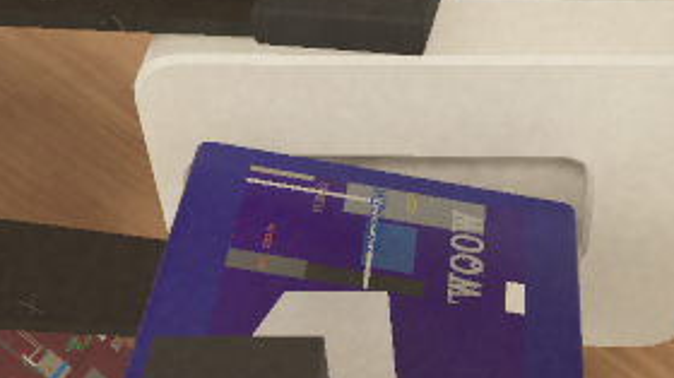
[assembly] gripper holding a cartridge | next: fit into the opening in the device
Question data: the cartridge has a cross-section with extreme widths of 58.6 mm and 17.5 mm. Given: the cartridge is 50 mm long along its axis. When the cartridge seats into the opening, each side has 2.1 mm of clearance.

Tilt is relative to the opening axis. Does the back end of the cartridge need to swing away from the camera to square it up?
No
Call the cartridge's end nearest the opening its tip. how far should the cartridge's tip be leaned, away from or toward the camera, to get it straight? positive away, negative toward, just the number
+4°
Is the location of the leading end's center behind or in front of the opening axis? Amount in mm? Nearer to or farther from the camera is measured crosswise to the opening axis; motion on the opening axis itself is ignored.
3.4 mm in front
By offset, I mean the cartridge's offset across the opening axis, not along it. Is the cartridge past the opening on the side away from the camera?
No
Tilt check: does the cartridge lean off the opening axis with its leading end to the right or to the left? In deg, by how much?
1° right
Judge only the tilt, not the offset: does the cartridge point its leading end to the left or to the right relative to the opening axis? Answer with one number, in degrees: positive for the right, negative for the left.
1
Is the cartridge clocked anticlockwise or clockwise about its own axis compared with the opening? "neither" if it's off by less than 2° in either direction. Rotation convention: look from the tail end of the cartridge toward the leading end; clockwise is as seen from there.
Clockwise
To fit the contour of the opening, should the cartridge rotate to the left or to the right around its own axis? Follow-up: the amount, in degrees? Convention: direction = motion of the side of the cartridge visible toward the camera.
11° left
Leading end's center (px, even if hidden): (384, 209)
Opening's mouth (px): (391, 216)
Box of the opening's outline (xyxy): [184, 160, 591, 267]
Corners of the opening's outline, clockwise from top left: (184, 160), (591, 161), (580, 267), (207, 265)
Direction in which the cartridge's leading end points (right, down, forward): [0.04, -0.74, 0.67]
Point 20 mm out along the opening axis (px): (384, 301)
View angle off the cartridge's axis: 43°
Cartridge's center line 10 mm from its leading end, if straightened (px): (380, 250)
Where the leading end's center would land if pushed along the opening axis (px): (385, 199)
